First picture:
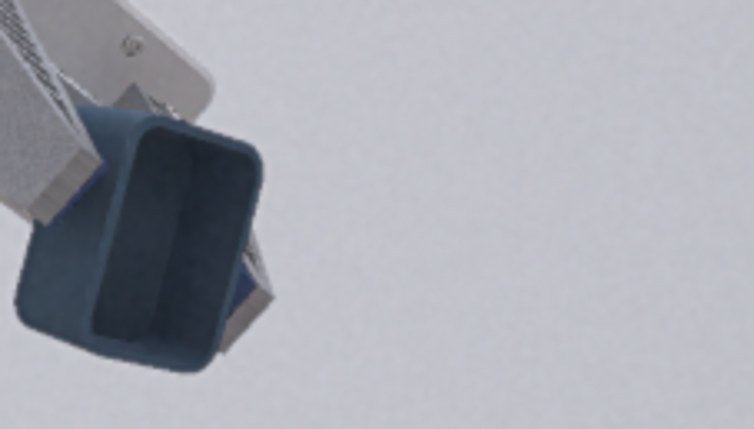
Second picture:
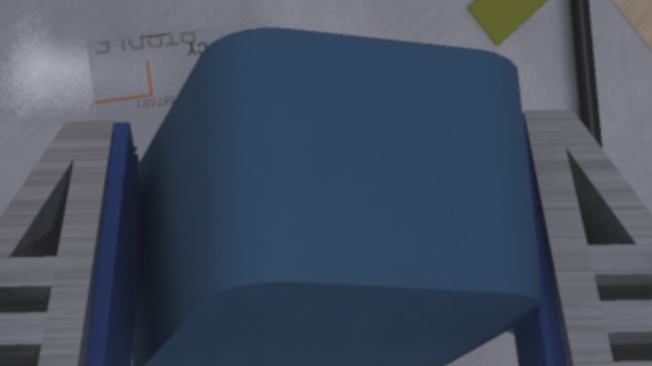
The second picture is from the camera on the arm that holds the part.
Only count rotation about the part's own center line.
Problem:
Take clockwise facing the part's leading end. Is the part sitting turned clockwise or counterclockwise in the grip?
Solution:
Counterclockwise

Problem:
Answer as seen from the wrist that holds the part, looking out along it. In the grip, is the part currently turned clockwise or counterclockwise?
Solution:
Clockwise
